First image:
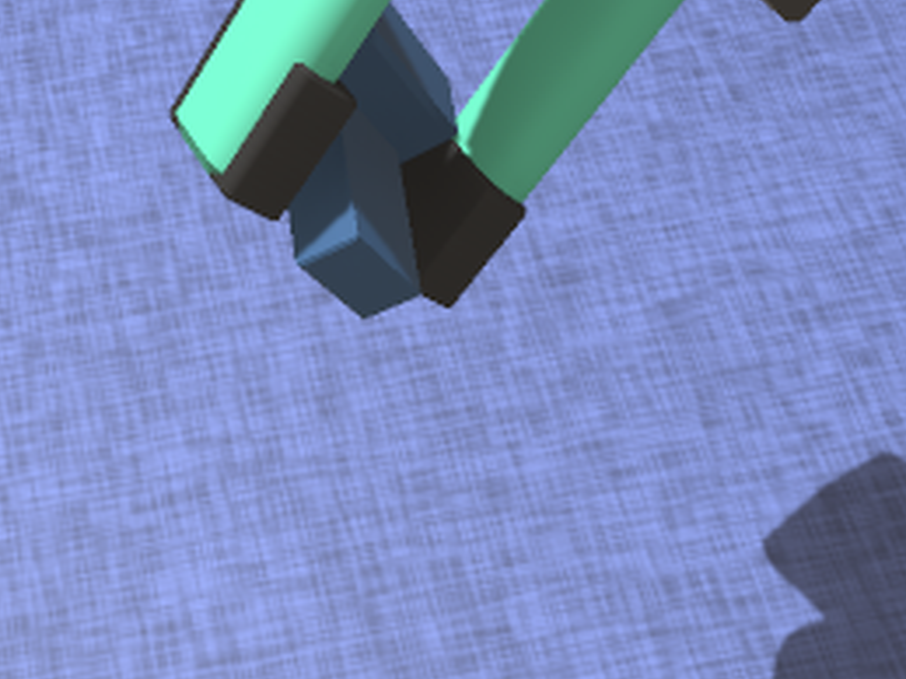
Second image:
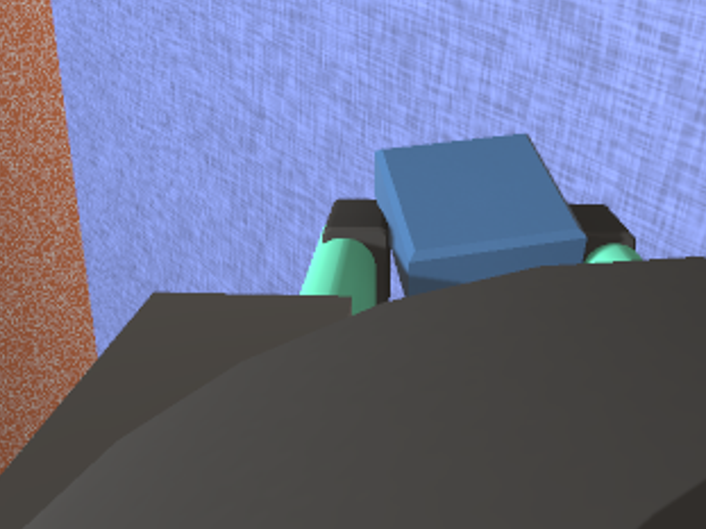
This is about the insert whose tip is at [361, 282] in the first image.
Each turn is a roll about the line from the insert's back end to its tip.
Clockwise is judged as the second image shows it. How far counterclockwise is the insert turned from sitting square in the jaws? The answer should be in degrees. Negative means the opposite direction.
+13

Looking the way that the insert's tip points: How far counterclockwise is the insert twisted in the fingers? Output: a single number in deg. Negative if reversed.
+13

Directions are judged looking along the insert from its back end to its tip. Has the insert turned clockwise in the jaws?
No

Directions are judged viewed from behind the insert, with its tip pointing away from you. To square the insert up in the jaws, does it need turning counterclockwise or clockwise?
Clockwise

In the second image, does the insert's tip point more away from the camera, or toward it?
Away
